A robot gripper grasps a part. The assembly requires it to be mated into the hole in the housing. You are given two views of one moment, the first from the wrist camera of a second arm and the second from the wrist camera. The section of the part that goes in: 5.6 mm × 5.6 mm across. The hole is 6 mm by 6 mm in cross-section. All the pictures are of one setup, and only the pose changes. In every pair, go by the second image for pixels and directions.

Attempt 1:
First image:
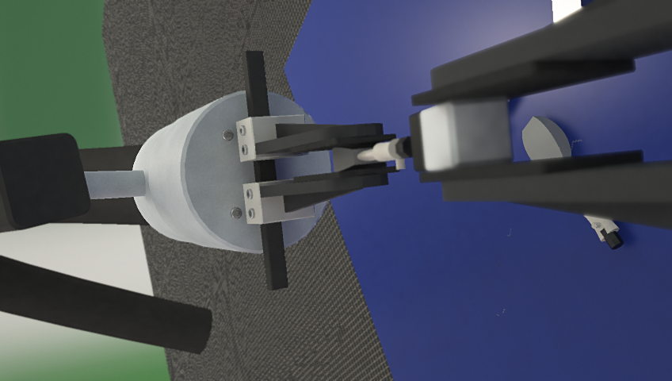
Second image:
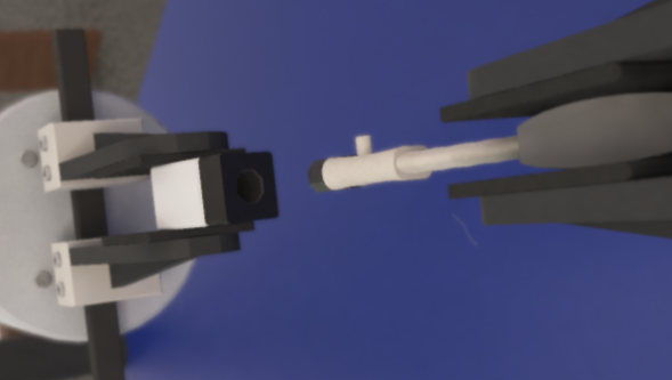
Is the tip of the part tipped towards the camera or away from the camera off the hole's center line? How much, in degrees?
0 deg
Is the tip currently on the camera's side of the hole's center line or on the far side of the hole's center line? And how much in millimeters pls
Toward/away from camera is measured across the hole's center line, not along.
0.0 mm
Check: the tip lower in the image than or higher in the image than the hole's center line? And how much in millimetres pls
0.0 mm

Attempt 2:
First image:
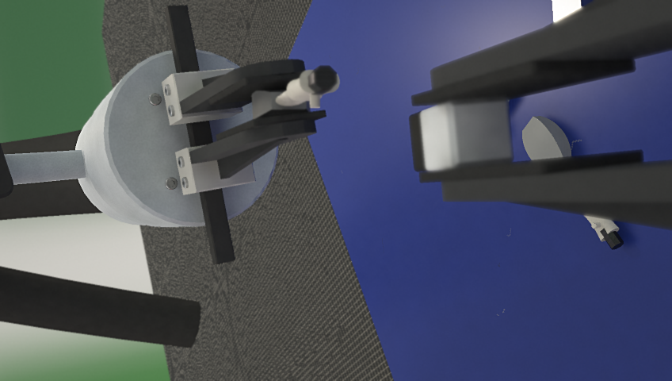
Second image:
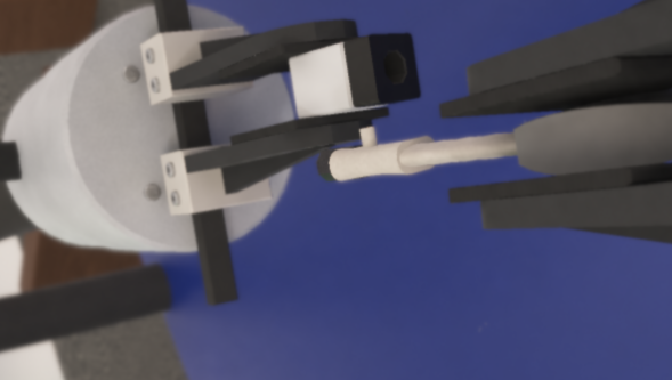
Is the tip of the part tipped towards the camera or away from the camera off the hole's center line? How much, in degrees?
3 deg away
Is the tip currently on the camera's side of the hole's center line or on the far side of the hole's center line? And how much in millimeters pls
25.7 mm to the camera's side
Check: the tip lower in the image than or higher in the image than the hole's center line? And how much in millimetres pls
15.4 mm lower

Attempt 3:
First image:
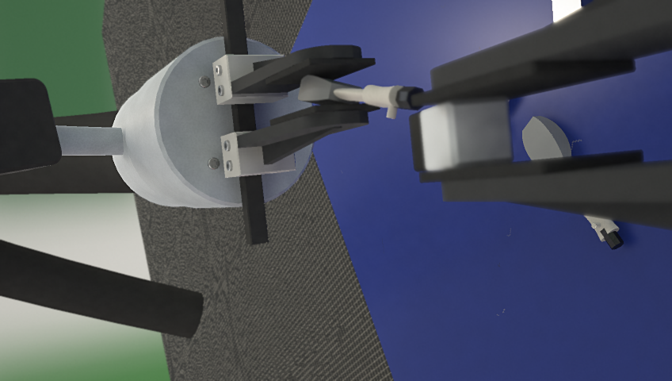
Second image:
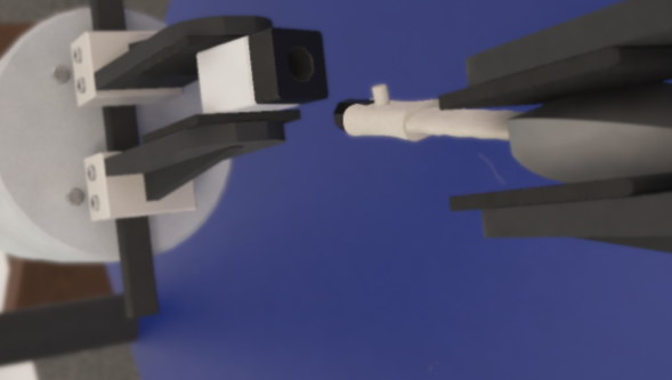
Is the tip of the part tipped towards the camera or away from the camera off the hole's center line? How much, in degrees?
12 deg away
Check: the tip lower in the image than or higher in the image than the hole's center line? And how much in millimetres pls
11.1 mm lower

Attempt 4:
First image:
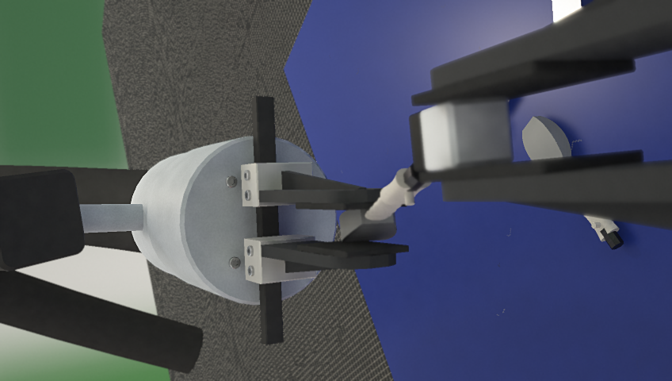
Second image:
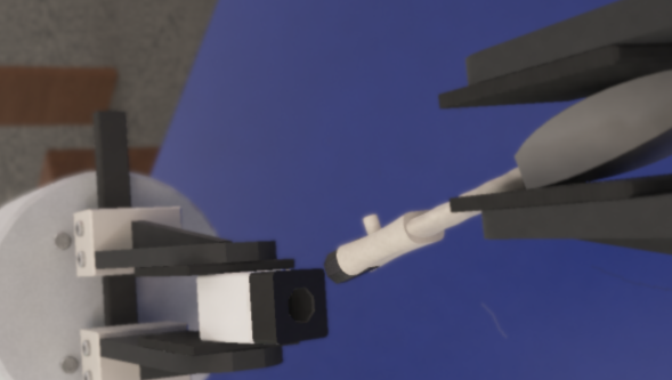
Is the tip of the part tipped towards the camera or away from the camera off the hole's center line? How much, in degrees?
2 deg away
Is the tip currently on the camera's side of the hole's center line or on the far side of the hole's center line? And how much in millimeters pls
1.6 mm to the camera's side
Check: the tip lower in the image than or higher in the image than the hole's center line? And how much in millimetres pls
6.5 mm higher

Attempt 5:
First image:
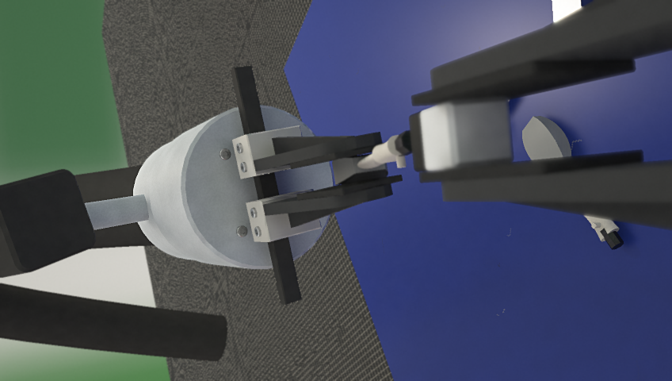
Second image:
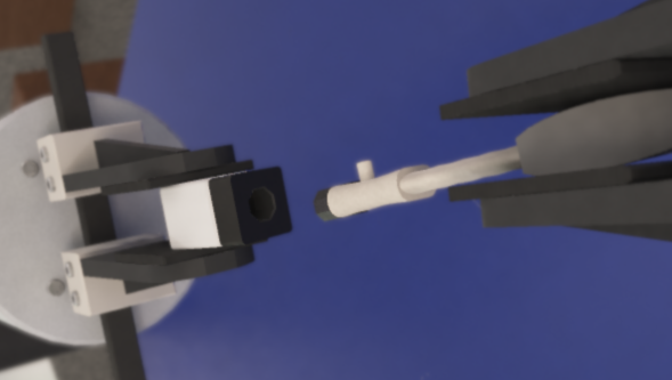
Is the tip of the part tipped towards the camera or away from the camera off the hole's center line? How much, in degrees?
1 deg away
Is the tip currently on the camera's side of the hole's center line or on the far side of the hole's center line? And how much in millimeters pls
0.5 mm to the camera's side
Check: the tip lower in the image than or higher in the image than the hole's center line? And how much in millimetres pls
1.5 mm lower

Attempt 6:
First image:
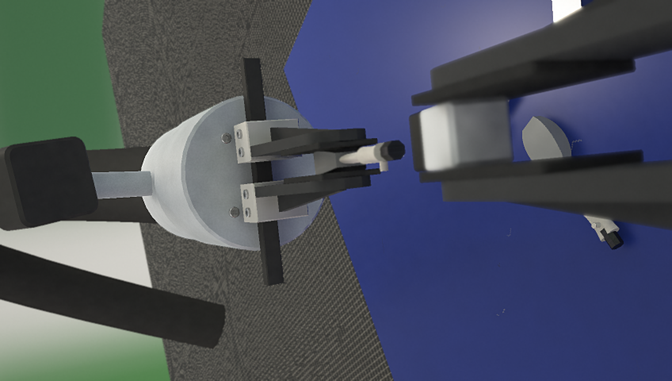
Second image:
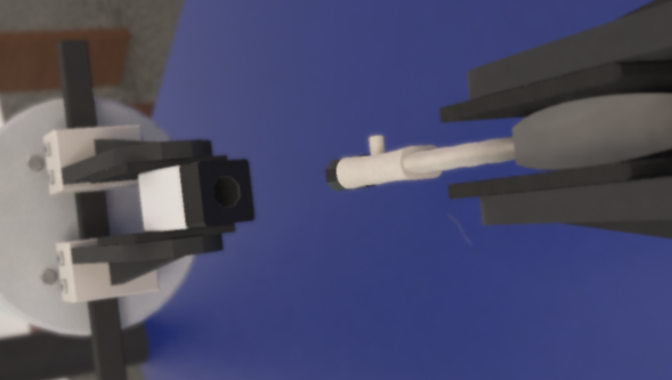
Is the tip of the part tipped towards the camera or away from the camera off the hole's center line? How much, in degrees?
4 deg away
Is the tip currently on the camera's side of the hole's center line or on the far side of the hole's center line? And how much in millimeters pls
0.0 mm
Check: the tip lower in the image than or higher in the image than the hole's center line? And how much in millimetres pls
0.0 mm
